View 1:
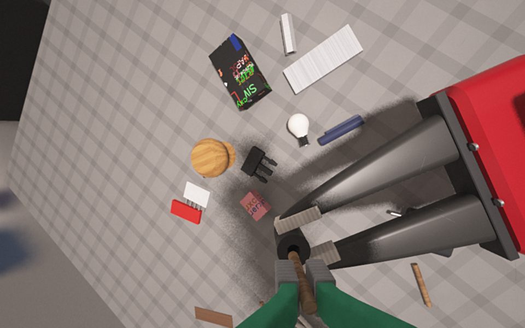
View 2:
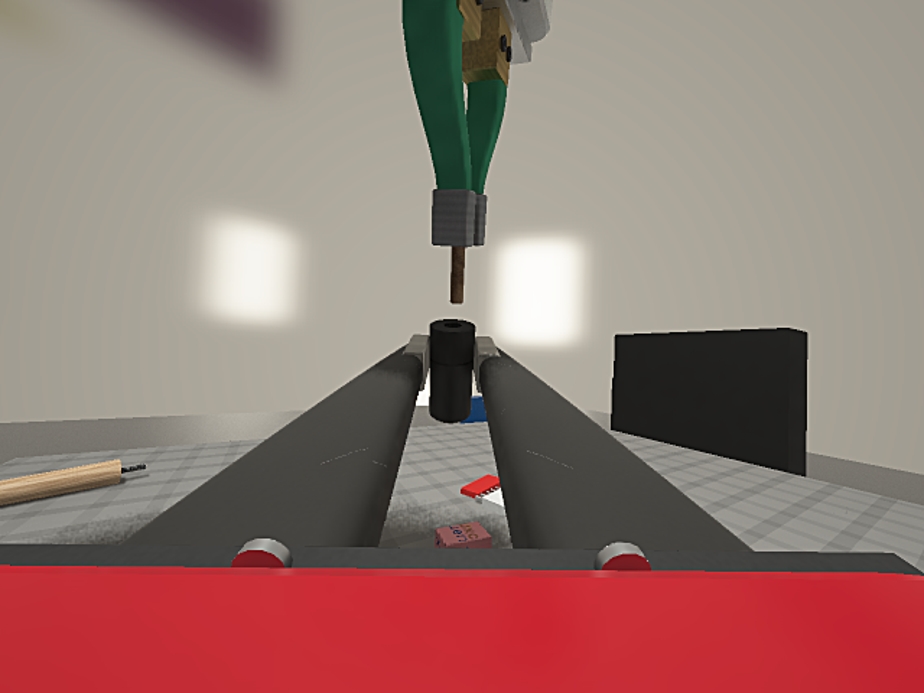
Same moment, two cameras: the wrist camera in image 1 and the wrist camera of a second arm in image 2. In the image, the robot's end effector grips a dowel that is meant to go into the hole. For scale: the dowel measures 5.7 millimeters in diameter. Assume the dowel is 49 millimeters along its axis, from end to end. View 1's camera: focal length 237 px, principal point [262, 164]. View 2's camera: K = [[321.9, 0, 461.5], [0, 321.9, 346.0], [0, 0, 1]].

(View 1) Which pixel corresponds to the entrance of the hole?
[293, 251]
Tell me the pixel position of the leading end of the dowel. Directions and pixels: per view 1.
[293, 256]
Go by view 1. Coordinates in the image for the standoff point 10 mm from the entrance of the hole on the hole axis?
[296, 257]
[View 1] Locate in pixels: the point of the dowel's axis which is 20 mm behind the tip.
[298, 271]
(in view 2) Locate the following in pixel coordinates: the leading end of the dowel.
[456, 302]
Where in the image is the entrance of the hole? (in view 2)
[452, 325]
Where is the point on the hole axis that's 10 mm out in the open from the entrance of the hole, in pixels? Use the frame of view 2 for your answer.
[453, 302]
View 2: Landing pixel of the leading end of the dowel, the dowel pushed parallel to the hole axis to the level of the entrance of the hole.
[455, 324]
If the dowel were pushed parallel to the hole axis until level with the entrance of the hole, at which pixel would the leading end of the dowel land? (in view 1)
[291, 249]
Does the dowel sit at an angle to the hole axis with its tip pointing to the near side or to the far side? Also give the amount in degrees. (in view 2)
0.0°
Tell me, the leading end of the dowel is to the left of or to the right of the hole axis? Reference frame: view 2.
Right
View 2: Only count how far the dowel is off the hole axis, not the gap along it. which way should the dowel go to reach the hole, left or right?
left
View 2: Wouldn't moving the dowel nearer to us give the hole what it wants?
Yes
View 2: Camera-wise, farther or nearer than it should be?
Farther
